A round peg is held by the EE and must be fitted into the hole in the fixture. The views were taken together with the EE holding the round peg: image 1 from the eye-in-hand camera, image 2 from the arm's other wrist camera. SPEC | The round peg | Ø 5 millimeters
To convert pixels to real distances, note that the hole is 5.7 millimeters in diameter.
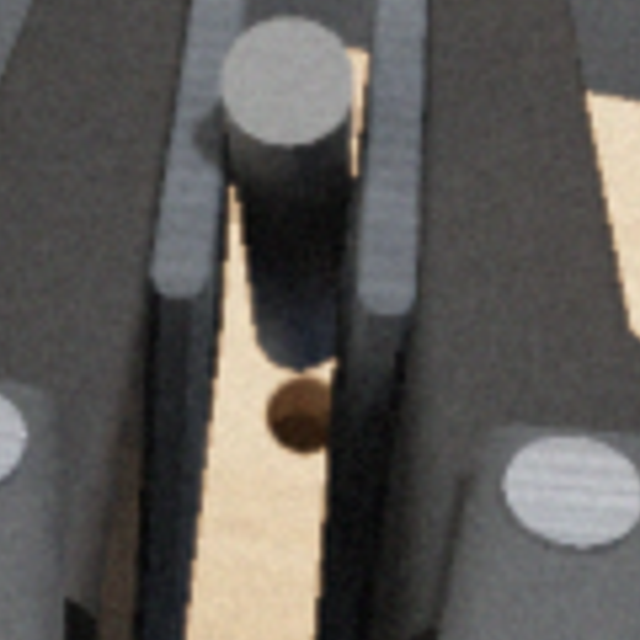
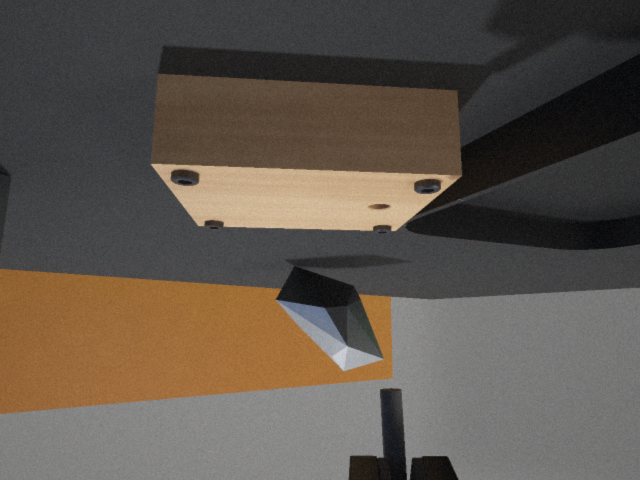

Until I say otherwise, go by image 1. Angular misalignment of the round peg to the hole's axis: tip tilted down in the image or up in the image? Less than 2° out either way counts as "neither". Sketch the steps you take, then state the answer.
Tip at (299, 327)
30 mm back along its center line: (292, 174)
If it were straight, that would be at (318, 177)
The difference has a component of 2.2 px up in the image
At about 22.7 px/mm, that's 2.2 / 22.7 = 0.1 mm
Its back end leans asin(0.1 / 30) = 0° that way
So: neither

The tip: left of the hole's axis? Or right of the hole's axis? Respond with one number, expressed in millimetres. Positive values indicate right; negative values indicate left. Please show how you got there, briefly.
Tip at (299, 327), hole at (305, 415)
Gap along the axis ≈ 44.9 mm
Pushed straight in, it lands at (281, 459)
Its miss has a component of 22.8 px left
Scale that way ≈ 13.88 px/mm
Offset = 22.8 / 13.88 = 1.6 mm
So: -1.6

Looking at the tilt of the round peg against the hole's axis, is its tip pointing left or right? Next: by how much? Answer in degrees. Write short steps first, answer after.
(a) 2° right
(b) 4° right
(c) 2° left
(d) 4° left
Tip at (299, 327)
30 mm back along its center line: (292, 174)
If it were straight, that would be at (318, 177)
The difference has a component of 26.5 px left
At about 23.64 px/mm, that's 26.5 / 23.64 = 1.1 mm
Its back end leans asin(1.1 / 30) = 2° that way, so its tip points right
So: a
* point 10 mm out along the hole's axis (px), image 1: (310, 389)
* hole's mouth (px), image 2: (379, 207)
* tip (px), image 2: (390, 389)
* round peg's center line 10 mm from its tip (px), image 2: (393, 435)
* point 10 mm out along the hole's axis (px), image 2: (379, 245)
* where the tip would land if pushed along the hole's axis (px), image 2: (386, 203)
